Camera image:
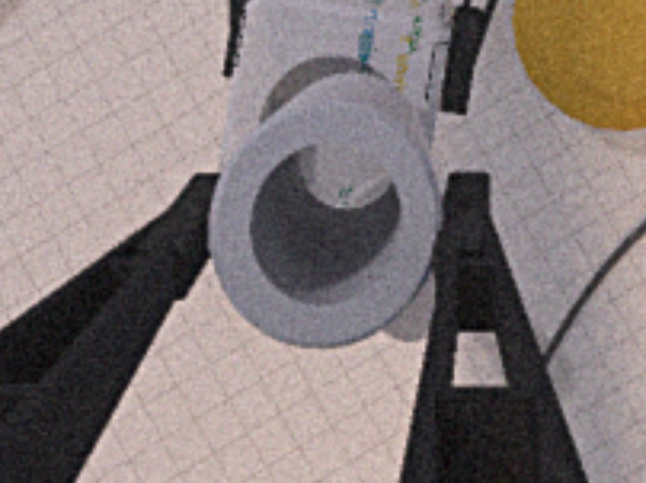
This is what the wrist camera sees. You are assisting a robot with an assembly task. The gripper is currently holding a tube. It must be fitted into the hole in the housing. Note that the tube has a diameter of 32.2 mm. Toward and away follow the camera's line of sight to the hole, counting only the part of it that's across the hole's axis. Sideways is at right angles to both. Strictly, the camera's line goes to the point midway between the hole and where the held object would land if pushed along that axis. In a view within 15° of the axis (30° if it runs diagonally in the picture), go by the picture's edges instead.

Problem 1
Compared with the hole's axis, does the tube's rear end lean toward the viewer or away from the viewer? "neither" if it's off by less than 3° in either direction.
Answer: Toward
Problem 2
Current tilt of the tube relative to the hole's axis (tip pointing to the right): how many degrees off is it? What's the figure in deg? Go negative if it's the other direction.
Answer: 0
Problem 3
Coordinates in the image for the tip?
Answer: (349, 154)
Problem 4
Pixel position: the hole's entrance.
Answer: (332, 130)
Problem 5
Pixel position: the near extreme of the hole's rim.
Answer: (364, 62)
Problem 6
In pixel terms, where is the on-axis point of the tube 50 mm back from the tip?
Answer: (336, 193)
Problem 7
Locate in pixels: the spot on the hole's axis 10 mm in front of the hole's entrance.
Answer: (325, 146)
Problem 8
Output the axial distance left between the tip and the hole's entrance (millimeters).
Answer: 13.8 mm
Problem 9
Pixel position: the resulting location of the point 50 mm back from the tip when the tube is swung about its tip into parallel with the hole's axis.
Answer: (304, 261)
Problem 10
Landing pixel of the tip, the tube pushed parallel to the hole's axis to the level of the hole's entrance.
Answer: (358, 132)
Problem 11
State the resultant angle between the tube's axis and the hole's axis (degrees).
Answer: 13°
